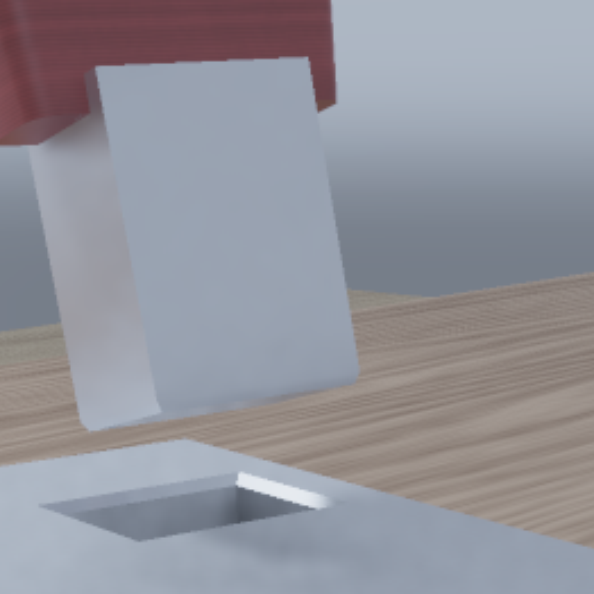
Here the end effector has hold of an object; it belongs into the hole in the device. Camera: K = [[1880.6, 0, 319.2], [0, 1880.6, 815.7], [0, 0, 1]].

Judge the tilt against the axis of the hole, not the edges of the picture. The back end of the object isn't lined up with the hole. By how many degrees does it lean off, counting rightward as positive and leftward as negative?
-8°
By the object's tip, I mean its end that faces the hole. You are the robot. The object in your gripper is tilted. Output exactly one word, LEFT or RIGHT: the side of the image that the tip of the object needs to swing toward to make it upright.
LEFT
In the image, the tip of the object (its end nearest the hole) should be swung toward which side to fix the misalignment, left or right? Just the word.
left
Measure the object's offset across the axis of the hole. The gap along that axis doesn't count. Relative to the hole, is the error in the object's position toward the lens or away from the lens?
Toward the lens
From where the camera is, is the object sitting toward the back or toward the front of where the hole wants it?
front
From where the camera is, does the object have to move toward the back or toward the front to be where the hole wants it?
back
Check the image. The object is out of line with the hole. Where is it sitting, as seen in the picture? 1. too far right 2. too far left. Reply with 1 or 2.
1
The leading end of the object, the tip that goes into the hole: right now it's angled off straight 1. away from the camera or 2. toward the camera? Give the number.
2
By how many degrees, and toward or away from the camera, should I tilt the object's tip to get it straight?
13 degrees, away from the camera.
